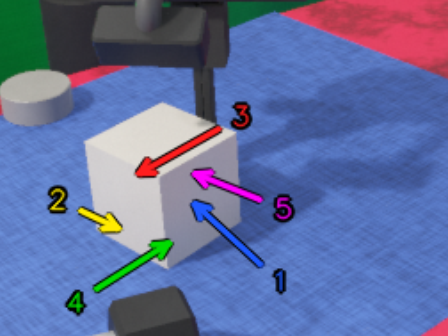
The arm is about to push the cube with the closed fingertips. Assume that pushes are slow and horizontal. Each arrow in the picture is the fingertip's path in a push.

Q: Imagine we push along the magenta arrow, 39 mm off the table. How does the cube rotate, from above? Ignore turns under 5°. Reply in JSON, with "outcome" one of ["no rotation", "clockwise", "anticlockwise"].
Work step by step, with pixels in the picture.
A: The push goes from [259, 199] to [195, 173].
In the picture, it goes mostly left.
The center of mass is at [164, 182]. Projected to the push's height, it's at [163, 172].
The push's line passes above the center of mass.
Pushing left, above the center of mass, turns it counterclockwise.
Answer: {"outcome": "anticlockwise"}
